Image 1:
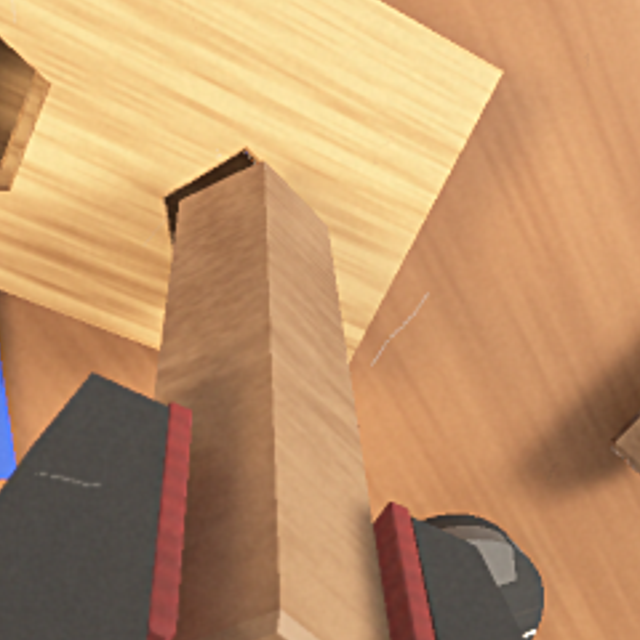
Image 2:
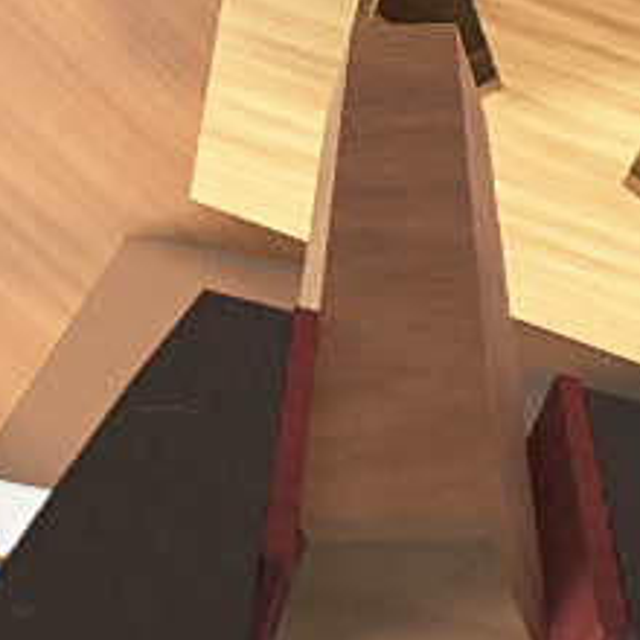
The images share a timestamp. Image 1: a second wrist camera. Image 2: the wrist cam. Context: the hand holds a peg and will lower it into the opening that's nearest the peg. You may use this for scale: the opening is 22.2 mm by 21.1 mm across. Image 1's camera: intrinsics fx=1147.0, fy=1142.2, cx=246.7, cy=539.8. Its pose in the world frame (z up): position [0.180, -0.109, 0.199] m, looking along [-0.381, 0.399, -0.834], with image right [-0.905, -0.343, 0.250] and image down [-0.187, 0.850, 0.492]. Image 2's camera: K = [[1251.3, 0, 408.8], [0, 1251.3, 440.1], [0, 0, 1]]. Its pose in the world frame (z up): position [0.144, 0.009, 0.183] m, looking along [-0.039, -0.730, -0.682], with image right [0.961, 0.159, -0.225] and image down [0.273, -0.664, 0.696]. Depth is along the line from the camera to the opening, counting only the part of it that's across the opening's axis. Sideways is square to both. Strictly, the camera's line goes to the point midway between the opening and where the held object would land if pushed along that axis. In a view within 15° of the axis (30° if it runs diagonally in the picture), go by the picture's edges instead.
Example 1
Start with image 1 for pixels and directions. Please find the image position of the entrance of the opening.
[234, 229]
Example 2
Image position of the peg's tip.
[249, 233]
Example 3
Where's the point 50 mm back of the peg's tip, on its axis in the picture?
[250, 406]
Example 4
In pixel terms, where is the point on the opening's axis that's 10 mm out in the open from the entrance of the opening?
[251, 247]
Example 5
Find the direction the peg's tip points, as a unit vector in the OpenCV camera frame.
[0.00, -0.60, 0.80]
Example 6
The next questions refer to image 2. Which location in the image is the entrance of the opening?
[419, 56]
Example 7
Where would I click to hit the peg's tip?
[404, 91]
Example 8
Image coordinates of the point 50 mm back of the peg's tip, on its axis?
[403, 277]
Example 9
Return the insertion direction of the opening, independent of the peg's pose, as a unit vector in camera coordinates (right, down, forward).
[0.22, -0.70, 0.68]
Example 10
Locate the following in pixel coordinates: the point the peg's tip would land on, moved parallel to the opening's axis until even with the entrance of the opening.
[416, 64]
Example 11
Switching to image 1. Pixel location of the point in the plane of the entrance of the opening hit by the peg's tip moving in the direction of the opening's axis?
[238, 221]
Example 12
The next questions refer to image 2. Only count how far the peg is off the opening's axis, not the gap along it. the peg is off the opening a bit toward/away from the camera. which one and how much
away, 1.3 mm
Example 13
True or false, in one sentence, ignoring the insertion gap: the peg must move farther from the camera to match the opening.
False, it must not move farther from the camera.
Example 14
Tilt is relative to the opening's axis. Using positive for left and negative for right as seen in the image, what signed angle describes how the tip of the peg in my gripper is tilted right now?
9°
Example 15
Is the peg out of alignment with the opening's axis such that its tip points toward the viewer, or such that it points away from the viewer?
away
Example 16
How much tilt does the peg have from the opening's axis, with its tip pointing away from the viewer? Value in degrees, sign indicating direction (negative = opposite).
13
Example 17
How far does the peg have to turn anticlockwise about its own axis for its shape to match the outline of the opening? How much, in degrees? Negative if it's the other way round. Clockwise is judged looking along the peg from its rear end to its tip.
1
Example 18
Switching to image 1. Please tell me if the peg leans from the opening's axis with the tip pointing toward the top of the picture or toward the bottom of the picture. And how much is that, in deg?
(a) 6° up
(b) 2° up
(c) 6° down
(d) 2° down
a
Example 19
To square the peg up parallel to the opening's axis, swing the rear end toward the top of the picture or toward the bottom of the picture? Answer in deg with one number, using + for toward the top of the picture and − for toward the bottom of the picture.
6
